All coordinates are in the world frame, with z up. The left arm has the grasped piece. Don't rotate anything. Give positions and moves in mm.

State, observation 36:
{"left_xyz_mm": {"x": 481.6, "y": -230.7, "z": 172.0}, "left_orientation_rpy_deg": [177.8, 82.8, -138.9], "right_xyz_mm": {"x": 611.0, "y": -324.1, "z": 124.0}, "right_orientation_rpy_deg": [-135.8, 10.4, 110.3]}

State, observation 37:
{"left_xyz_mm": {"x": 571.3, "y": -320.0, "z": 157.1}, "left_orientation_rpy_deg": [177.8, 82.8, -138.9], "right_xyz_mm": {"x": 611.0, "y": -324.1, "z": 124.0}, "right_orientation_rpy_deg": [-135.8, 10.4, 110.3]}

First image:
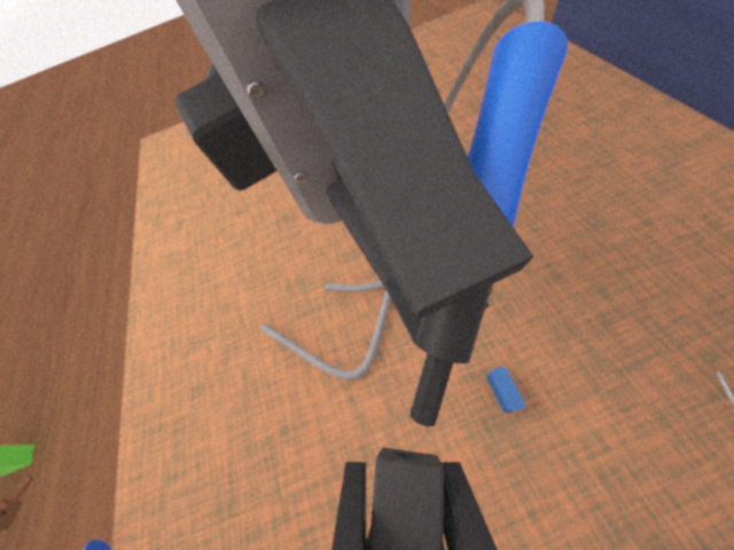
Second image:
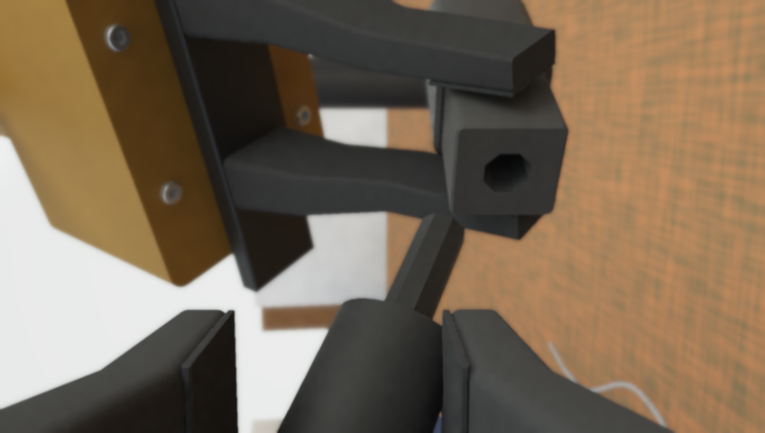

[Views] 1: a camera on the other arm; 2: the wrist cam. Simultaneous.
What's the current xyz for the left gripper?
{"x": 571.3, "y": -320.0, "z": 157.1}
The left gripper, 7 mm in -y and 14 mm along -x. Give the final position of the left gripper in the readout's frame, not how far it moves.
{"x": 557.3, "y": -327.0, "z": 157.1}
